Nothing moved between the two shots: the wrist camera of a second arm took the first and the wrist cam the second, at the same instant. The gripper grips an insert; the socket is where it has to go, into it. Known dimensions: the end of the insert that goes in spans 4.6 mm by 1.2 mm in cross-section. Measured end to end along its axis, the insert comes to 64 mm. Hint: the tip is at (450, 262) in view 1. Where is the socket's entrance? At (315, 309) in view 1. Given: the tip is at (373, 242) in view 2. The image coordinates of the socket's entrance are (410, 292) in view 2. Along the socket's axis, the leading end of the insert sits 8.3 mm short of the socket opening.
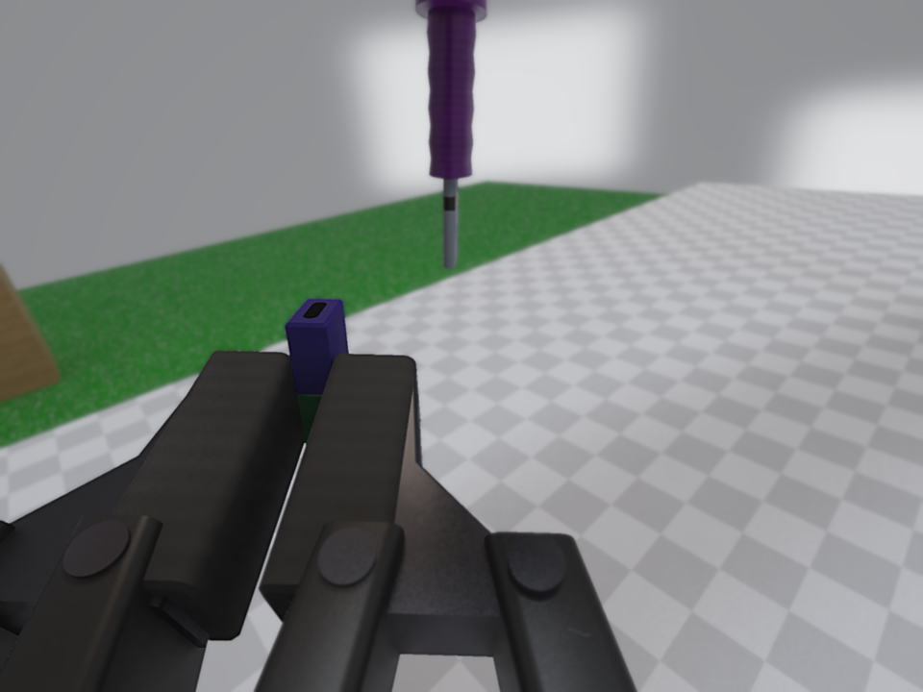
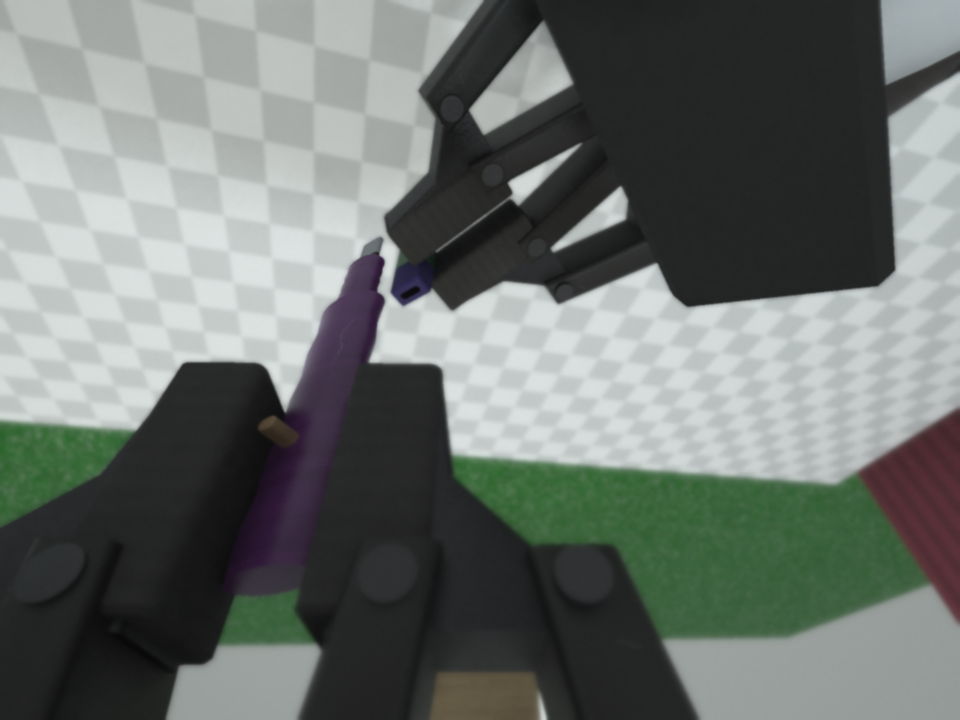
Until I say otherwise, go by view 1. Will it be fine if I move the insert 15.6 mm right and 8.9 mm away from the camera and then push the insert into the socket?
No. That move goes the wrong way. Twist the insert 3 deg counterclockwise, as seen from its tail end. Shift the insert 15.6 mm left and 8.9 mm away from the camera. Then push it straight in.
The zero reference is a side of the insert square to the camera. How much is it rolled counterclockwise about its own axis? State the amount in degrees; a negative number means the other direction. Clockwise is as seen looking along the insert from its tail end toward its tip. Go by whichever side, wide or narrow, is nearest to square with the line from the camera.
-5
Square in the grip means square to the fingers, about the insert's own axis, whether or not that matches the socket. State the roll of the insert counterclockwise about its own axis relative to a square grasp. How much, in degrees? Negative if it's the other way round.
30
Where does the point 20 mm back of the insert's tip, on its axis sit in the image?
(451, 36)
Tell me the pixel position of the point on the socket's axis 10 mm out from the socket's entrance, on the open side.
(303, 229)
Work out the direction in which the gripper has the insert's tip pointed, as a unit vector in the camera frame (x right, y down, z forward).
[-0.02, 0.89, 0.46]
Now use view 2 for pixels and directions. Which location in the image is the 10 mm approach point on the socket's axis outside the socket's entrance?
(405, 320)
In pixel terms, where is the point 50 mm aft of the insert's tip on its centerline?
(306, 461)
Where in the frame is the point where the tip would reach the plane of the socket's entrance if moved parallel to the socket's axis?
(380, 222)
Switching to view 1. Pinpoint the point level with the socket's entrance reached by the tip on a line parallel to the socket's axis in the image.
(450, 332)
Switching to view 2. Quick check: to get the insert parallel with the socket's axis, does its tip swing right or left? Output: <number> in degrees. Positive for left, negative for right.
0
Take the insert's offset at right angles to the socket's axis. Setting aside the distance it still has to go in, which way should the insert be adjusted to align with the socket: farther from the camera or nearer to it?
Farther
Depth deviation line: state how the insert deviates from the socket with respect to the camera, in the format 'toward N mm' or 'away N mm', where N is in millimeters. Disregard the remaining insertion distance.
toward 15.2 mm
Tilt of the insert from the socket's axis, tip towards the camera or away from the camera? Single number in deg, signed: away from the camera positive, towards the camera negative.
0
